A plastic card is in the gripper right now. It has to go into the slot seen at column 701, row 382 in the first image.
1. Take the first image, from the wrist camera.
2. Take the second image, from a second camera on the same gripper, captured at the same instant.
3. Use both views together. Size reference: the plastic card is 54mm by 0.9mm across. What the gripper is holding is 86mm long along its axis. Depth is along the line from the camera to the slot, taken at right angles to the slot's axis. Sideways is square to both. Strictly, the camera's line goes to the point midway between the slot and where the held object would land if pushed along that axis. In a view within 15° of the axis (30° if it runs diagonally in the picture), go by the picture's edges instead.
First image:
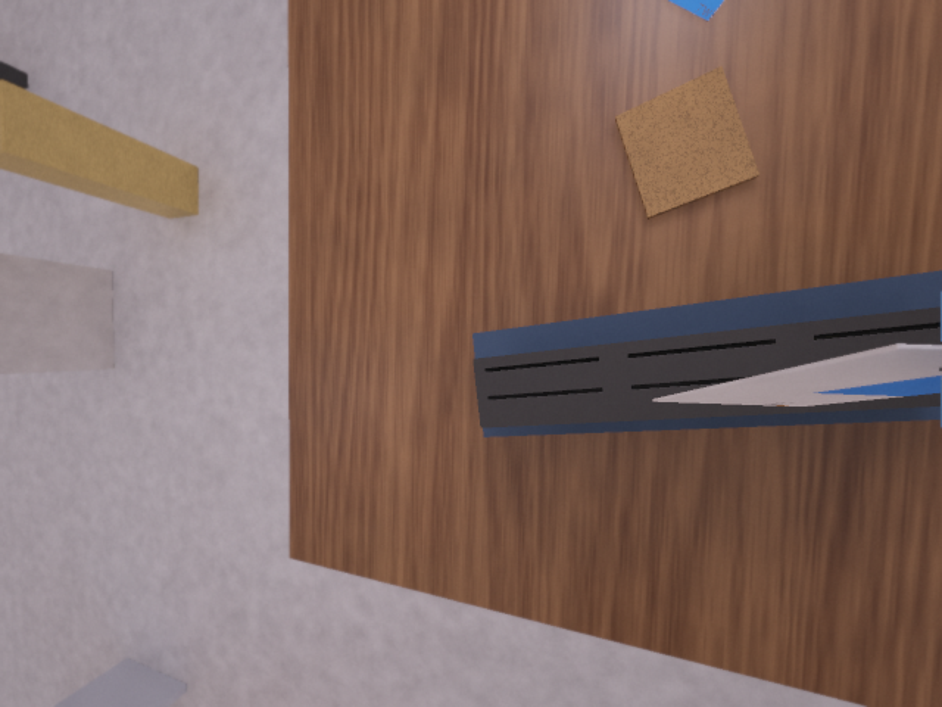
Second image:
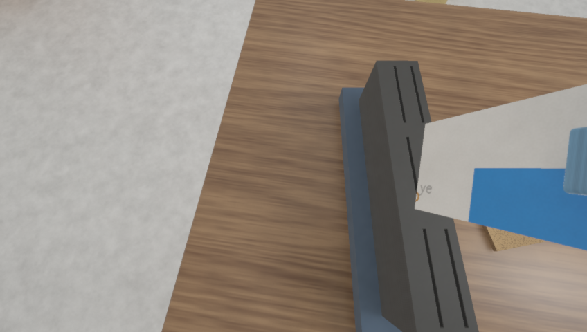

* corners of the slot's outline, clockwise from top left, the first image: x=632, y=385, x=778, y=374, x=778, y=379, x=632, y=389

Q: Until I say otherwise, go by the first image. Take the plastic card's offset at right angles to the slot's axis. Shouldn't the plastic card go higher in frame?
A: Yes

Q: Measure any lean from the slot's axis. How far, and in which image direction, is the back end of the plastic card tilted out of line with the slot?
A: 17° to the right
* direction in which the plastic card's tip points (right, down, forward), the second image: [-0.20, 0.01, 0.98]
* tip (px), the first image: x=726, y=402
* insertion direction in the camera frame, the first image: [0.33, -0.04, 0.94]

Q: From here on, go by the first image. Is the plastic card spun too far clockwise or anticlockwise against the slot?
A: clockwise
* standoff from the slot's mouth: 19.7 mm
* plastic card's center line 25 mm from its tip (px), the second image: x=456, y=165
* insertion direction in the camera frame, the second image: [0.00, 0.33, 0.94]
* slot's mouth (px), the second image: x=413, y=171
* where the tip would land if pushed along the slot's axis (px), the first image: x=711, y=396

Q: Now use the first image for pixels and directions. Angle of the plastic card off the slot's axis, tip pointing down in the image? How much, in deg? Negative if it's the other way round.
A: +14
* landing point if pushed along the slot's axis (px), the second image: x=405, y=175
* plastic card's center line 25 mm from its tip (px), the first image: x=777, y=395
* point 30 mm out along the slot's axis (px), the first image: x=722, y=390
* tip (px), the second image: x=420, y=166
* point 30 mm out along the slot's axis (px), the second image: x=439, y=155

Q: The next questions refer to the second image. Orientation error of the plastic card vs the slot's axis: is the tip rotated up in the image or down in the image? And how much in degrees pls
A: 22° up

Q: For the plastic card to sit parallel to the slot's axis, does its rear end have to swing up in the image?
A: yes

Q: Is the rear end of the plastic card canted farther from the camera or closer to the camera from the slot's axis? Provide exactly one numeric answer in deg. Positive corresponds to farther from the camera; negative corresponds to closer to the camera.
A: +1
